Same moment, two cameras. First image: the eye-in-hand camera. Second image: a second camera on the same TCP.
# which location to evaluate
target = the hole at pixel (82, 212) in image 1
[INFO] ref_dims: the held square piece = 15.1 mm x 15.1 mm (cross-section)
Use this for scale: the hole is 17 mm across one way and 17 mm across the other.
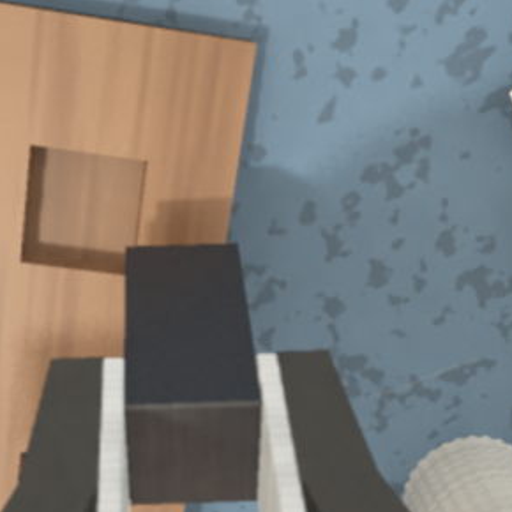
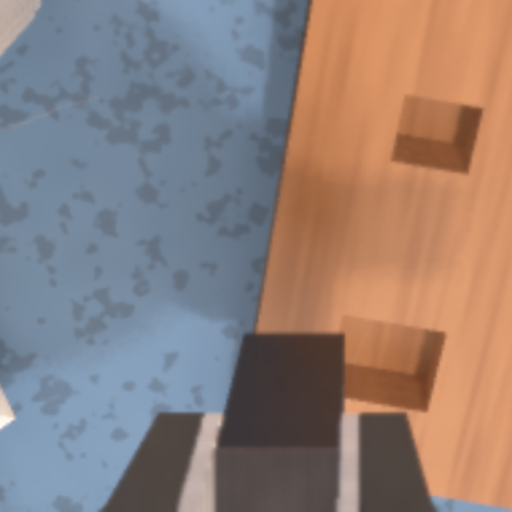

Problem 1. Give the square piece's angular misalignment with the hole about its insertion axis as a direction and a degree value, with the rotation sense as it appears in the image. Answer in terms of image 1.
anticlockwise 10 deg

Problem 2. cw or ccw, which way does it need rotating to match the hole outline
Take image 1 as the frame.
cw

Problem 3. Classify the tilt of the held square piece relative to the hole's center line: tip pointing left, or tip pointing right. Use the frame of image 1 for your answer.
Right

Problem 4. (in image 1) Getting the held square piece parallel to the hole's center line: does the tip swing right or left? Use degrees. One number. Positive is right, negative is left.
-2

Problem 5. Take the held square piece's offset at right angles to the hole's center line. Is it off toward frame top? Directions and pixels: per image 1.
No

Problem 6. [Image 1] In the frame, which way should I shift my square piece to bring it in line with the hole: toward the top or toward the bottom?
top

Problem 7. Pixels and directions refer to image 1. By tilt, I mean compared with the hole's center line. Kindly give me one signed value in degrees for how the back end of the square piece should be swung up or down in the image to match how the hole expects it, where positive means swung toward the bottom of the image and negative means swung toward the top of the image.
-20°

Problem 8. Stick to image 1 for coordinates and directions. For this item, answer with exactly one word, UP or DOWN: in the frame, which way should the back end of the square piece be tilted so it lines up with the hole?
UP
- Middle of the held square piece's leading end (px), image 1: [182, 291]
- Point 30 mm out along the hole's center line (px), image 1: [80, 246]
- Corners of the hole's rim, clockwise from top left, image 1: [29, 144], [147, 161], [133, 276], [19, 262]
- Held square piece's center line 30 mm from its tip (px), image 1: [191, 431]
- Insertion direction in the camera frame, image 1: [-0.08, -0.36, 0.93]
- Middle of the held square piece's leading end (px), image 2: [294, 382]
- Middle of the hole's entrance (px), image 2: [385, 364]
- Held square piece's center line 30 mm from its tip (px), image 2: [280, 491]
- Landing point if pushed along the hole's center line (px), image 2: [303, 315]
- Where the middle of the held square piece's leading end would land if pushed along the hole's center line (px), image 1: [174, 272]

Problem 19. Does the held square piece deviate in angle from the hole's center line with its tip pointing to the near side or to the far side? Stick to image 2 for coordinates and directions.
Far side
